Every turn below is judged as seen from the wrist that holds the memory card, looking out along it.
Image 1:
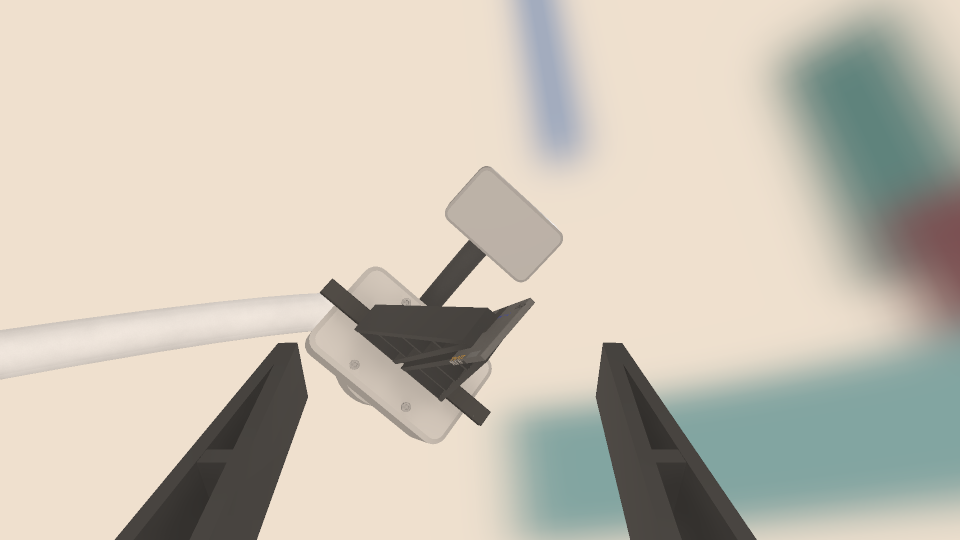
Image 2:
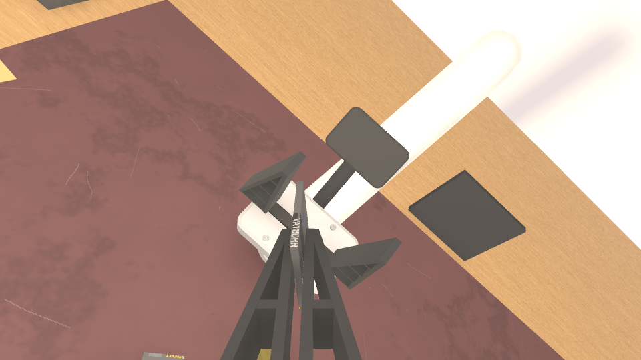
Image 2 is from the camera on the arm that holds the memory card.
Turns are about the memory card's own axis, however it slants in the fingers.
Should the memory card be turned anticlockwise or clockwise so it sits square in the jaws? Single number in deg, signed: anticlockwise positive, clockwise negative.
-4
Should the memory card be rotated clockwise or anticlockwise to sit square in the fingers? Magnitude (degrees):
Clockwise, 4°
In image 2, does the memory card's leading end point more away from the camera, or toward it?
Away
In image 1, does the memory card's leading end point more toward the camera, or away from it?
Toward
